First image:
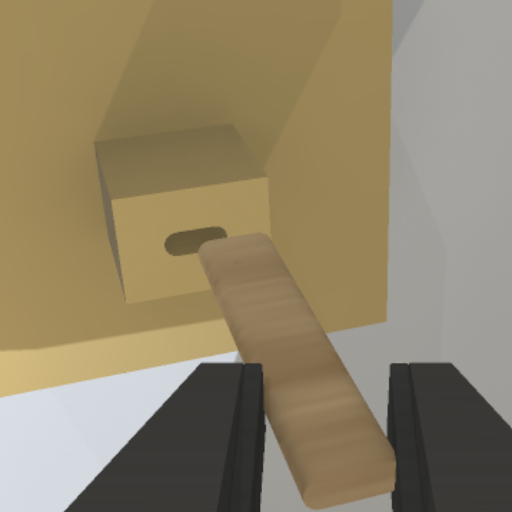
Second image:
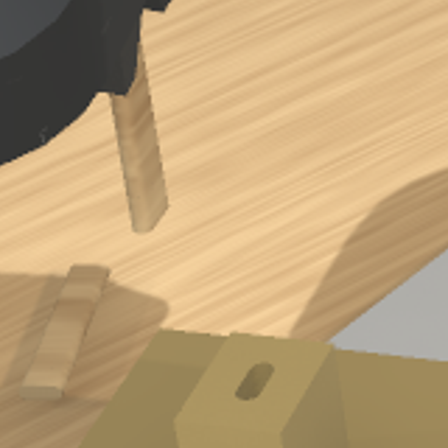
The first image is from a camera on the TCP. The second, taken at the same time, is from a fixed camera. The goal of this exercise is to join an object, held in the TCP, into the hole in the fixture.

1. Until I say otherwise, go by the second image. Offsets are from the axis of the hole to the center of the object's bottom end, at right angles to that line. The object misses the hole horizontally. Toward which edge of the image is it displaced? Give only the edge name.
left

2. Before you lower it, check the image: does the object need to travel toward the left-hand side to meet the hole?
No

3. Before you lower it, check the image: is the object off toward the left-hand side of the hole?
Yes

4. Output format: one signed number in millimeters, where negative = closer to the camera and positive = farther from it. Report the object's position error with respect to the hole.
6

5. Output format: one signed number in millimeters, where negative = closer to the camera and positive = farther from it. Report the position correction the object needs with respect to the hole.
-6
